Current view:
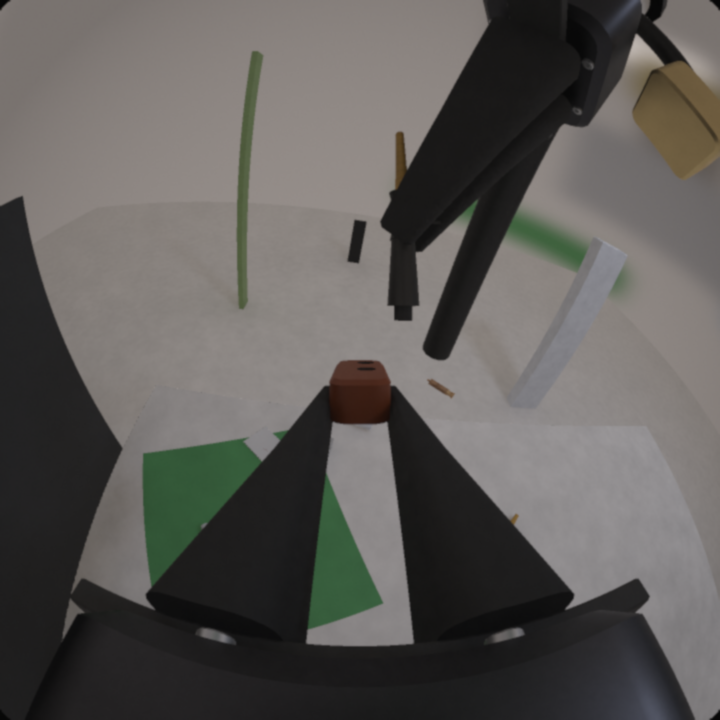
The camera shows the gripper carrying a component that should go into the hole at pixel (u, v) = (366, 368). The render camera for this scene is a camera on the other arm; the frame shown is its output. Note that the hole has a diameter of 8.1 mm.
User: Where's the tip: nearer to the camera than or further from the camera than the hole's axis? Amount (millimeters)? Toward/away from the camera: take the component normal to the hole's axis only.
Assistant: Hard to tell from this view: somewhere between 13.0 mm nearer and 3.0 mm nearer. I'd look again from closer, or from another side.
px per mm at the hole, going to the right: 2.4
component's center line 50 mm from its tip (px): (402, 197)
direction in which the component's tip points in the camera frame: [0.00, 0.99, 0.15]
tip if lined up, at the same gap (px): (366, 320)
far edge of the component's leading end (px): (402, 320)
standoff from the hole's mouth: 20.3 mm
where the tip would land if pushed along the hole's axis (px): (402, 372)
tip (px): (403, 320)
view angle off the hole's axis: 80°
